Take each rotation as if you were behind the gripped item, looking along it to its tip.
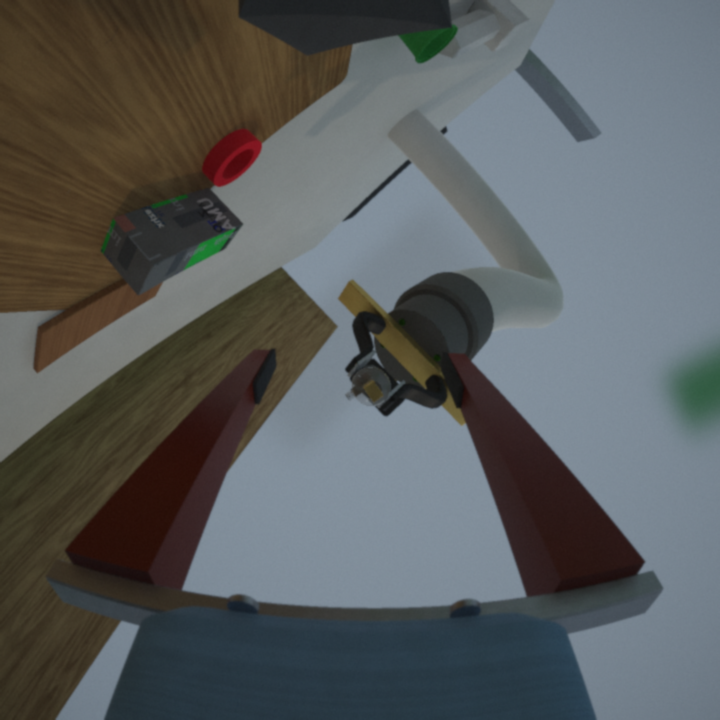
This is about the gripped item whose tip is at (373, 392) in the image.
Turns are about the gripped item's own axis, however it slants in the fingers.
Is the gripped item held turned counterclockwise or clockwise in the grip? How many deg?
counterclockwise, 8°
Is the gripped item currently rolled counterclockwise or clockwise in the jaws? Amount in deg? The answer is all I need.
counterclockwise, 8°
